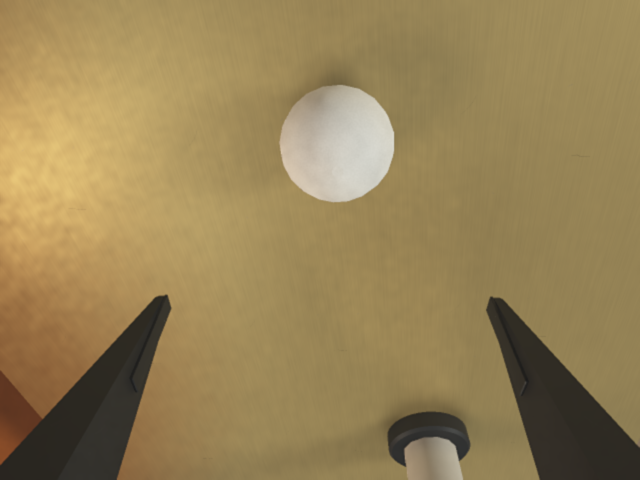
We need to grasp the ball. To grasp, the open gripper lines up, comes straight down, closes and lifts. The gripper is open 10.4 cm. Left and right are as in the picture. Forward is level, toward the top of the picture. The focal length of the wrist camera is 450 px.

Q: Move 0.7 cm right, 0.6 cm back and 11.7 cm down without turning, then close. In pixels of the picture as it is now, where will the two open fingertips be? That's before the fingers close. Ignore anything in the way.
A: (245, 158) and (435, 158)

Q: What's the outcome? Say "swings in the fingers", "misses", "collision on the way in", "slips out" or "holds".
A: slips out
